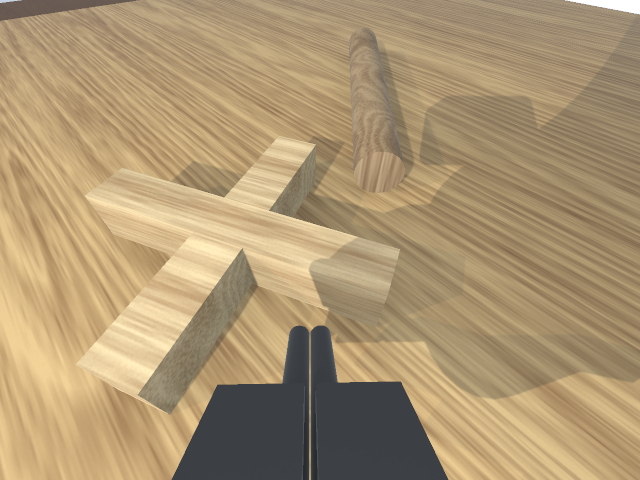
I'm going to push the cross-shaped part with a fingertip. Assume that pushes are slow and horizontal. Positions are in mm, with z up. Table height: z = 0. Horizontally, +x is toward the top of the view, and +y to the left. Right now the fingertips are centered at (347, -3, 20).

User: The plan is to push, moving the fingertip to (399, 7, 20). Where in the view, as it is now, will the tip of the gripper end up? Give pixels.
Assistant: (288, 231)

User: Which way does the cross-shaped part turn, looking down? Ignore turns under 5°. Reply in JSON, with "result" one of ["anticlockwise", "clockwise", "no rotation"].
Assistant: {"result": "anticlockwise"}
